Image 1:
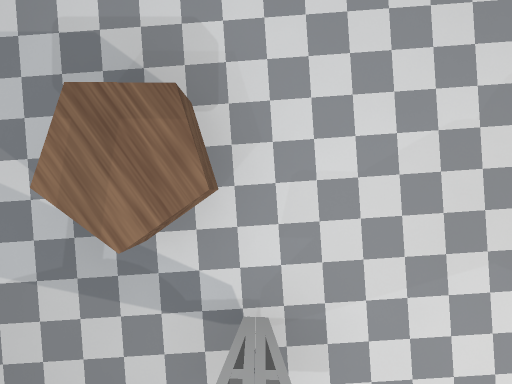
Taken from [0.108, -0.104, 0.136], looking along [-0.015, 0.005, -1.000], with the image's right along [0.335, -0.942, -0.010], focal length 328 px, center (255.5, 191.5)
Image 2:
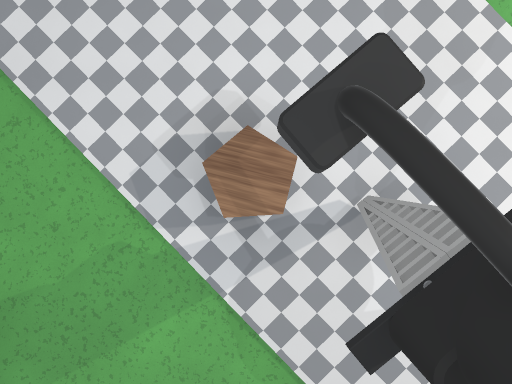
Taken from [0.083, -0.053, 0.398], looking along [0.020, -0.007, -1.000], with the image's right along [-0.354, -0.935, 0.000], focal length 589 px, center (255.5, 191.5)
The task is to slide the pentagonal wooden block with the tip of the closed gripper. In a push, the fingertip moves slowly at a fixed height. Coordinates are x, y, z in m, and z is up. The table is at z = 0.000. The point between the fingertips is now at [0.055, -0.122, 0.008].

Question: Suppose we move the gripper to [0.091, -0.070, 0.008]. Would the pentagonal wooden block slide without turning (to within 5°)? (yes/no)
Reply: yes

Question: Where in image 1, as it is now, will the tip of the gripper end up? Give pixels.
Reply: [162, 198]

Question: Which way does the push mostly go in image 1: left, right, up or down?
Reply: up

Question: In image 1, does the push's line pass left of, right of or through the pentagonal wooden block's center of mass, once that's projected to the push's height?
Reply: Through it
